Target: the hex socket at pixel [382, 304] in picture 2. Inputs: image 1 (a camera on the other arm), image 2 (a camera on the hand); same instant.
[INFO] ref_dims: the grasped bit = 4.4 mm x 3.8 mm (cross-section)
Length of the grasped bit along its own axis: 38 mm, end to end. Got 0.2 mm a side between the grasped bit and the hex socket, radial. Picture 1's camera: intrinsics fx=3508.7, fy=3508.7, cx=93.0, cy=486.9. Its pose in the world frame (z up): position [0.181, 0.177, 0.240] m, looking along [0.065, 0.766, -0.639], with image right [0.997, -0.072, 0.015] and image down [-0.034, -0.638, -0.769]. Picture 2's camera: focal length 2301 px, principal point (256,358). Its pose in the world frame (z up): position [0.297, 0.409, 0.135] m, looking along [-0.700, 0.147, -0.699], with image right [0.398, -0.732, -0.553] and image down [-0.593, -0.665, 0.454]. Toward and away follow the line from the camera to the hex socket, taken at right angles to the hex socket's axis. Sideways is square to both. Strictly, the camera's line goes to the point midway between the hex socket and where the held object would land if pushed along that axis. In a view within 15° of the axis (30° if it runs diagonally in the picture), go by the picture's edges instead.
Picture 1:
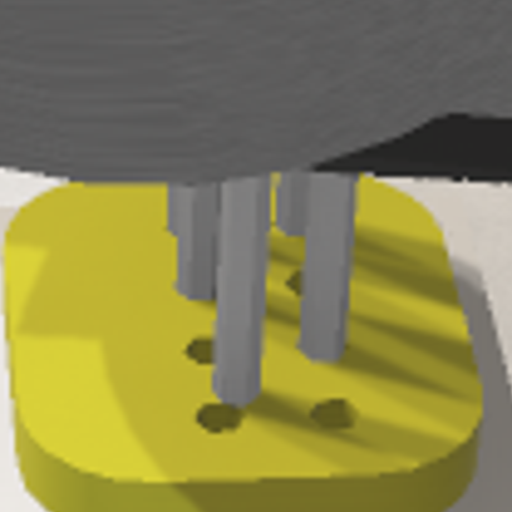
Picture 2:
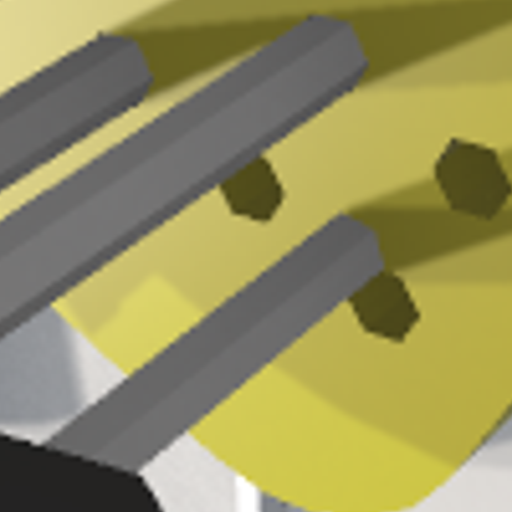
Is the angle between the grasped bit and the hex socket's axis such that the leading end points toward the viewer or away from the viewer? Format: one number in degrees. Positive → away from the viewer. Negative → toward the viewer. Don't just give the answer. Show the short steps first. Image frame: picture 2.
If it were straight, the grasped bit would be seen about 42° from end-on
It's seen about 42° from end-on
Its rear end leans 42 - 42 = 0°
Final answer: 0
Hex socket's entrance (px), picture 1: (219,417)
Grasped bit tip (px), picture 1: (235,394)
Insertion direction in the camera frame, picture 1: [-0.02, 0.77, 0.64]
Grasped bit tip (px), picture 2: (352,247)
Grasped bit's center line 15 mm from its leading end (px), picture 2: (194,374)
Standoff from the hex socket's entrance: 0.1 mm
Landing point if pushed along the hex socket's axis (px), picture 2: (354,246)
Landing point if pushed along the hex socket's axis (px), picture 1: (235,395)
